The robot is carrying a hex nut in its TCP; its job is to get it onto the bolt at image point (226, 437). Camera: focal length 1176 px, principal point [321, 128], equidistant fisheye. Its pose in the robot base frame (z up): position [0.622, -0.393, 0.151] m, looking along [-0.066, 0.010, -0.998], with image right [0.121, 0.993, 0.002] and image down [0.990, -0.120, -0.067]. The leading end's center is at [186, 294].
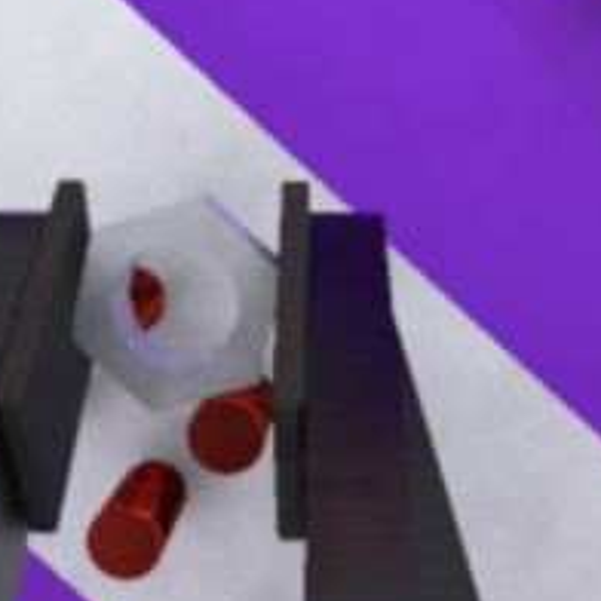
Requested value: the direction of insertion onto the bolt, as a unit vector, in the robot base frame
[0.00, 0.00, -1.00]
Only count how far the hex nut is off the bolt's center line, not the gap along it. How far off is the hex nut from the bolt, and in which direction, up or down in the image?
16.0 mm up
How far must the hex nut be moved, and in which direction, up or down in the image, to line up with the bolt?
16.0 mm down
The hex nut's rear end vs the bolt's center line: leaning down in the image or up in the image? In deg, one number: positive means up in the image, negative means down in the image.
-2.8
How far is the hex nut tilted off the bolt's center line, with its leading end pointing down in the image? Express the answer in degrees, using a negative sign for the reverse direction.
-2.8
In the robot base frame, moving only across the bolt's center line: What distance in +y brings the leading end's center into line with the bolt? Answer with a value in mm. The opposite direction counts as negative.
-1.5
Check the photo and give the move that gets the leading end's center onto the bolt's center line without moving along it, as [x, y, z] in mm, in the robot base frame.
[15.9, -1.5, 0.0]
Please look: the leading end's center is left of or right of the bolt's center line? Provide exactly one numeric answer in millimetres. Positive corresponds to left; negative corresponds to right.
+0.5
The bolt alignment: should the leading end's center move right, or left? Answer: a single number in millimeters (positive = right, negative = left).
+0.5
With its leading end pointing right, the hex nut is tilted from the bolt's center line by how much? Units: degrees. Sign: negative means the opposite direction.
+0.1
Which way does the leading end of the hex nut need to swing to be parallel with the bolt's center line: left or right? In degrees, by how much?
0.1° left
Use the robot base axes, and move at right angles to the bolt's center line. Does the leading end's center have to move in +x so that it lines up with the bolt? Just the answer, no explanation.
Yes
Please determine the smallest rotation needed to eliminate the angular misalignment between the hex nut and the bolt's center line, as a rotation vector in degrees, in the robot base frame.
[0, -3, 0]
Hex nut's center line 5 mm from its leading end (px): [178, 303]
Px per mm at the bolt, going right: 10.4
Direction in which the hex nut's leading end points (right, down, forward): [0.00, 0.02, 1.00]
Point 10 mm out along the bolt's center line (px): [217, 459]
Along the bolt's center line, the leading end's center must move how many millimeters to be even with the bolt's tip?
Can't tell exactly from nearly end-on: probably 22 to 35 mm. A side view would help.
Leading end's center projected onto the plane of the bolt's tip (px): [220, 272]
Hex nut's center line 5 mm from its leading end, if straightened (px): [178, 299]
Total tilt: 2.8°
